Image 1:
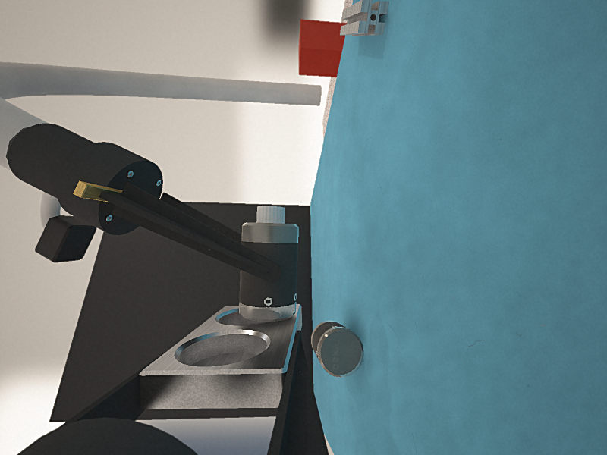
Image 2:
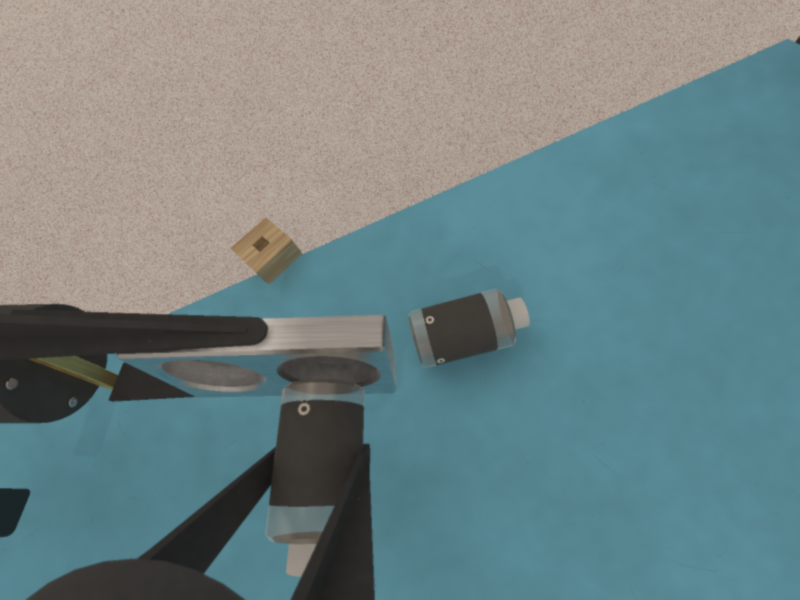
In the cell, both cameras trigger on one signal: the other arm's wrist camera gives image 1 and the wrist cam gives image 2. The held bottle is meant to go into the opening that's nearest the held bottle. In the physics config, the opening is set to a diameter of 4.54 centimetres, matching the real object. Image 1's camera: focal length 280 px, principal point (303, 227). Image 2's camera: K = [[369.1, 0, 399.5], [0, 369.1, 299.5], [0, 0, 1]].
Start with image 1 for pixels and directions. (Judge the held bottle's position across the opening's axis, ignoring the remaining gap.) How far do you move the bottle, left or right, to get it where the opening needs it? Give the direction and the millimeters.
12.7 mm left
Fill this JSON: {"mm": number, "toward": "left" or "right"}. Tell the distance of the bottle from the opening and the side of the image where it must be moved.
{"mm": 12.7, "toward": "left"}
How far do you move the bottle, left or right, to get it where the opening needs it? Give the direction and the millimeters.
12.7 mm left
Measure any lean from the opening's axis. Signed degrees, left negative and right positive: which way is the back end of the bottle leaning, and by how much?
+4.0°
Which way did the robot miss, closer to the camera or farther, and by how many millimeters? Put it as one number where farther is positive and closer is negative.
-8.7 mm
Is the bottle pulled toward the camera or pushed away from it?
pulled
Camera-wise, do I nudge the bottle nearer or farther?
farther
